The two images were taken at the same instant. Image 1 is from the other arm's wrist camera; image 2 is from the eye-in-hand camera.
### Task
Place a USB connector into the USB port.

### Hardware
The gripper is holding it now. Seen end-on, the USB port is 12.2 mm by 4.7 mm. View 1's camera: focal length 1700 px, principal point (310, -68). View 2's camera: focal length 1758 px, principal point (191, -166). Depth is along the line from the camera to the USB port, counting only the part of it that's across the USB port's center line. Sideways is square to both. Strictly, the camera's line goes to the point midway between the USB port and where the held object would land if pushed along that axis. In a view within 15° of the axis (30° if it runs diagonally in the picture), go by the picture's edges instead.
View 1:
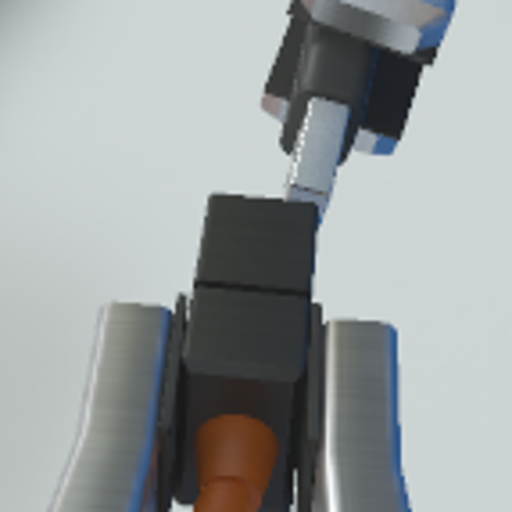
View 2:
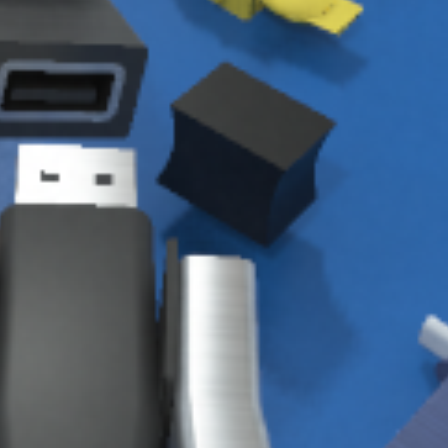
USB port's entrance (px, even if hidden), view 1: (258, 269)
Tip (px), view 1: (300, 219)
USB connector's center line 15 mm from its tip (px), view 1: (325, 108)
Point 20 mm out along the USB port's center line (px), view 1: (273, 151)
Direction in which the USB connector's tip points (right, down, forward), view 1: [-0.19, 0.73, -0.66]
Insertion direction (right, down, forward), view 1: [-0.06, 0.50, -0.87]
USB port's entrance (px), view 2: (58, 91)
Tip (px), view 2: (75, 163)
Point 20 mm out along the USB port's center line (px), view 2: (123, 190)
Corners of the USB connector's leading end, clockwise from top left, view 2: (18, 142), (135, 148), (132, 185), (16, 179)
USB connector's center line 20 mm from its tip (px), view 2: (73, 289)
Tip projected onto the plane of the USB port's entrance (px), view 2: (50, 123)
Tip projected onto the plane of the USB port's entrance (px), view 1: (295, 272)
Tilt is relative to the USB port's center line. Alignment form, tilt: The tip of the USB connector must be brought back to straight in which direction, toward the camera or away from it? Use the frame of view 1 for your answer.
The tip must be brought back 18° toward the camera.
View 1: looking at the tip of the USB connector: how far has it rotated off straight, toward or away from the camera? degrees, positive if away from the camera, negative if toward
+18°
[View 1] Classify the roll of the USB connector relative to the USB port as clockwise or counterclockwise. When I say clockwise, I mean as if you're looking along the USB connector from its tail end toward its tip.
Counterclockwise
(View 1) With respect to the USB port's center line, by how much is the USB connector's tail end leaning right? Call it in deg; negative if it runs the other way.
6
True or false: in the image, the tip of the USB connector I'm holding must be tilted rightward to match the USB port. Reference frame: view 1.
True
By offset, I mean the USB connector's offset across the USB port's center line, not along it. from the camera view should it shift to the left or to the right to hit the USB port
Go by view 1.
to the left
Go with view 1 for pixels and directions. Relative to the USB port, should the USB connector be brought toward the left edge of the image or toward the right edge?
It should be brought toward the left edge.
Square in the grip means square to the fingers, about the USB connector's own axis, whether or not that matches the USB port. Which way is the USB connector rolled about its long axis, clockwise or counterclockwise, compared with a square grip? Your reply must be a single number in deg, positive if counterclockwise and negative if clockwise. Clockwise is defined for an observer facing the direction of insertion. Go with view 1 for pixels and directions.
0
